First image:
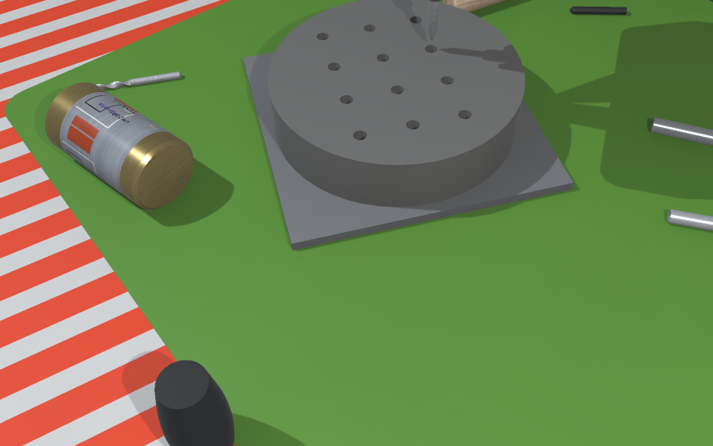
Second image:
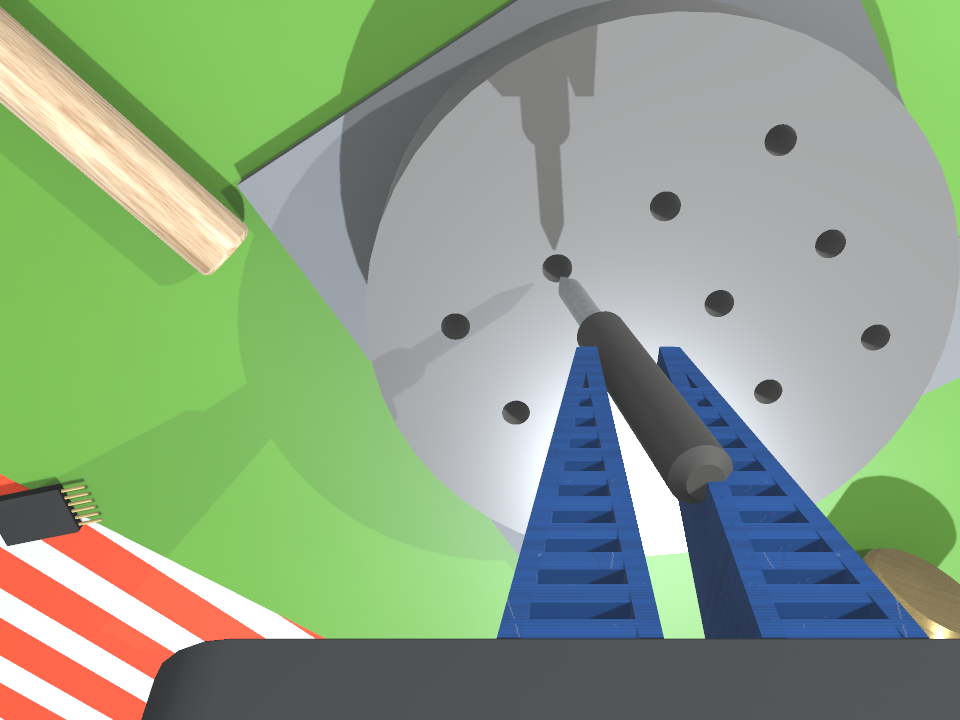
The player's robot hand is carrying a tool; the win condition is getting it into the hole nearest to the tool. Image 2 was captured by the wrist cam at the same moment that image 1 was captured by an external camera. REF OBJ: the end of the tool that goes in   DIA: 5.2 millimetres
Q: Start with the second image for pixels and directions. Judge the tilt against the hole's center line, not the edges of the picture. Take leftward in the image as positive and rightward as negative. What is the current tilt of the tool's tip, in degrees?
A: 9°
